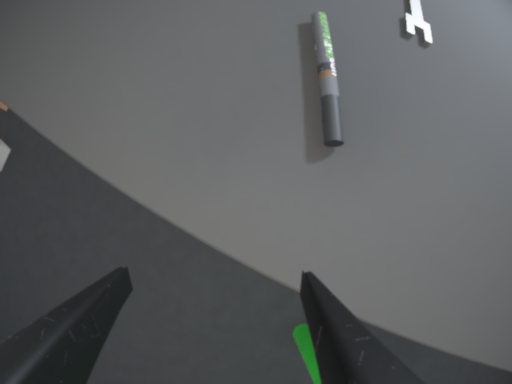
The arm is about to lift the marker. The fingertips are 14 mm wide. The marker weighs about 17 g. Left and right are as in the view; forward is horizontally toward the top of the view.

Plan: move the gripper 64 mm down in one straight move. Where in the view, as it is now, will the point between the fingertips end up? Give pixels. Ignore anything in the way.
[225, 266]

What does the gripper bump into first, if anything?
Nothing
